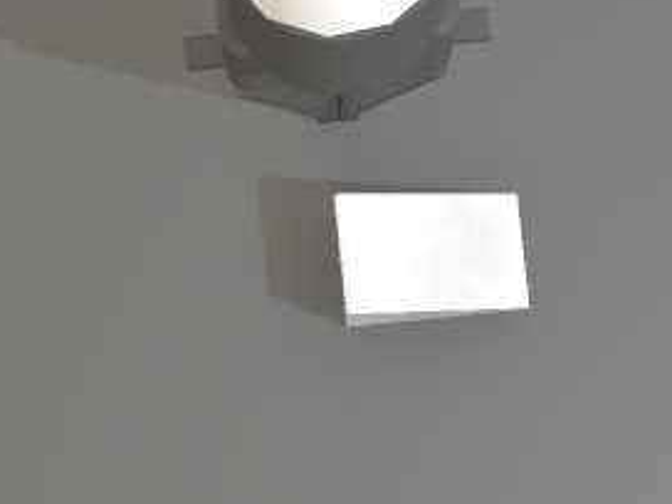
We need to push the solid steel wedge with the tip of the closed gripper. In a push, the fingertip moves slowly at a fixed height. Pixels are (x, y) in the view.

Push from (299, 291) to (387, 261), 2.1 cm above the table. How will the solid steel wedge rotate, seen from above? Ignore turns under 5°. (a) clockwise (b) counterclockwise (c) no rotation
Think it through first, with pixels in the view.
In the view, it goes mostly right.
The center of mass is at (406, 258).
The push's line passes through the center of mass.
Pushing right, through the center of mass, slides it with almost no turn.
Answer: c
